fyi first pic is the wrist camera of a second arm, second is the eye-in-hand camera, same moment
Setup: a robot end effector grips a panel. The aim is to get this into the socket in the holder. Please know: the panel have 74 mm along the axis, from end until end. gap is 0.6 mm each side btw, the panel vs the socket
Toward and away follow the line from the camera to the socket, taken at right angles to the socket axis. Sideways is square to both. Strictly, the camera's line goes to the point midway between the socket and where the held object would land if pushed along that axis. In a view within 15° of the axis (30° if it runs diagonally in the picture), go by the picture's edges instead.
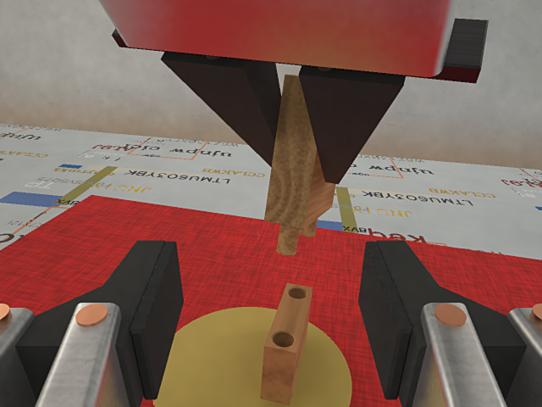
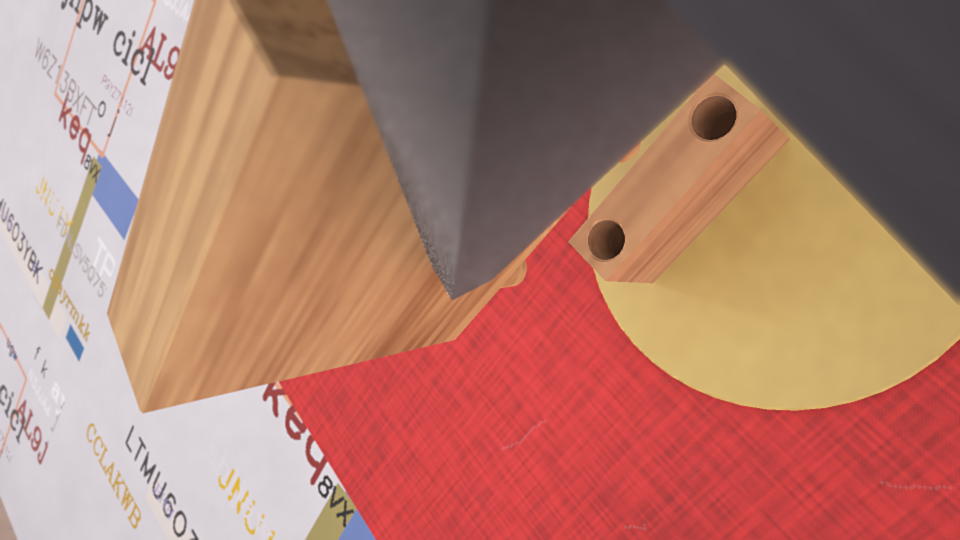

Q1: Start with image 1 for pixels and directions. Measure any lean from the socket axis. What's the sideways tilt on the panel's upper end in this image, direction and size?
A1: Right, 3°
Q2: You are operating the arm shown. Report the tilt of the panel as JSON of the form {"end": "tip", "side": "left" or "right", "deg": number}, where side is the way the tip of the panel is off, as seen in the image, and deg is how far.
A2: {"end": "tip", "side": "left", "deg": 3}
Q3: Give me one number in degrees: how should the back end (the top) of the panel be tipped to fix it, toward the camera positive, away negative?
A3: +12°
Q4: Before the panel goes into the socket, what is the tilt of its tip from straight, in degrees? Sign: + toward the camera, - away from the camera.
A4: +12°
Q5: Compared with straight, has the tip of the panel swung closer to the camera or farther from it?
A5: closer
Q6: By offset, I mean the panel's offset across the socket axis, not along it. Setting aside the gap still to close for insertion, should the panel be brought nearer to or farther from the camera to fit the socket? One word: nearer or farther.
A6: nearer
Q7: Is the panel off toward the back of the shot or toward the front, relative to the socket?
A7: Toward the back
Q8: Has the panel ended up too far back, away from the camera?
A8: Yes
